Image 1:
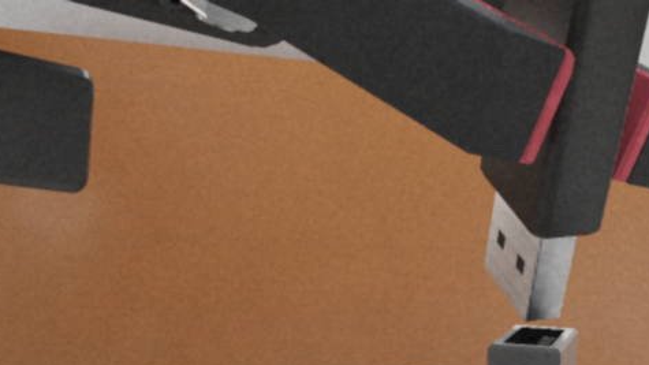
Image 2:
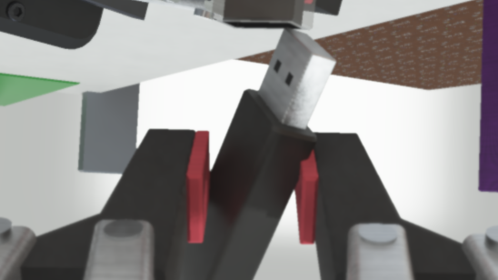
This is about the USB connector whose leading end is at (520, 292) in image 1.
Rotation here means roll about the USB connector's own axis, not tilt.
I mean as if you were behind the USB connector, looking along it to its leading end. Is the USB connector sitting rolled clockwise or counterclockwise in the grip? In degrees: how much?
clockwise, 20 degrees

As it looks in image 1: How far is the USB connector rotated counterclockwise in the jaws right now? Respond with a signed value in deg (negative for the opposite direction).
-20

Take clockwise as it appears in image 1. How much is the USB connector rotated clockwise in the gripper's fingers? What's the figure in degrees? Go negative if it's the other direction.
20
